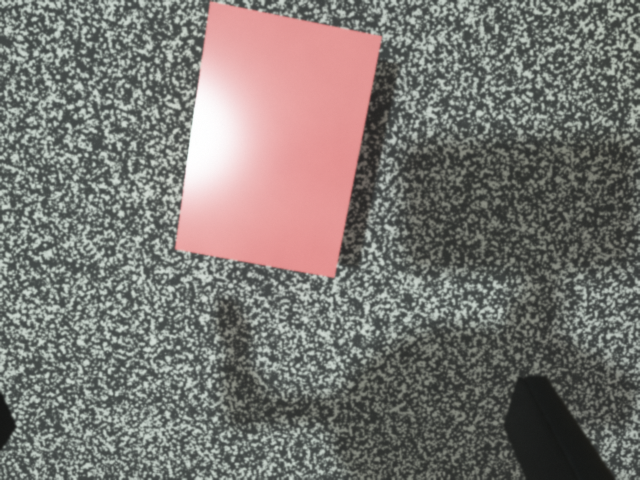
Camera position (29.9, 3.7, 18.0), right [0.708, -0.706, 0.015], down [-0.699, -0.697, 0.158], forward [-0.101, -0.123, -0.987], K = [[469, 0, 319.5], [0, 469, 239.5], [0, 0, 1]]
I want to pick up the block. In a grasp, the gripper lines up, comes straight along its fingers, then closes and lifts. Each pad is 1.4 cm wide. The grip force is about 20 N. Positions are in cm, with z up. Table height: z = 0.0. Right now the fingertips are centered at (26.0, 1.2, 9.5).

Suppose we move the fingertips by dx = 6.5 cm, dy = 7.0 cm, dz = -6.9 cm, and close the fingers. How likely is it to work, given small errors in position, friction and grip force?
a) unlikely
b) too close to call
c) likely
b
